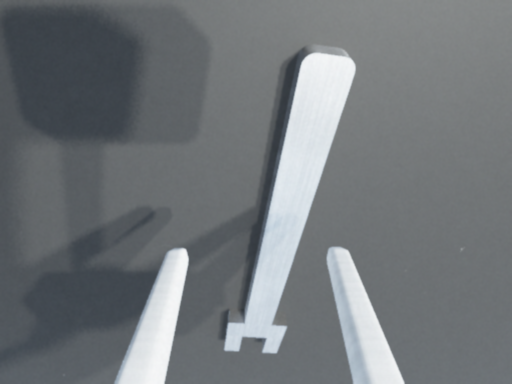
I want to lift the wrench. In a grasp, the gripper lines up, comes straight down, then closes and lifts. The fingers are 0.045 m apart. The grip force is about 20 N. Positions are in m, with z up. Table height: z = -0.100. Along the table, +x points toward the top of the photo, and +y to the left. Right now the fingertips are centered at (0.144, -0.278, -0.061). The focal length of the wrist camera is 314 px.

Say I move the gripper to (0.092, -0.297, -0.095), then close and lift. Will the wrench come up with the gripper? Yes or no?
Yes

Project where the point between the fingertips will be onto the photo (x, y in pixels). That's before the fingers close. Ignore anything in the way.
(293, 267)

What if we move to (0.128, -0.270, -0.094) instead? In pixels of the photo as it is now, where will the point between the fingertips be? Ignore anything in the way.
(238, 218)

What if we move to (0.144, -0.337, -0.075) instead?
(425, 224)

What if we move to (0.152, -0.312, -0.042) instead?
(391, 295)

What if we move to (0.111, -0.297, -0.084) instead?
(300, 262)

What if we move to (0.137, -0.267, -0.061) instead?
(226, 268)

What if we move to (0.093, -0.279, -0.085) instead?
(260, 285)
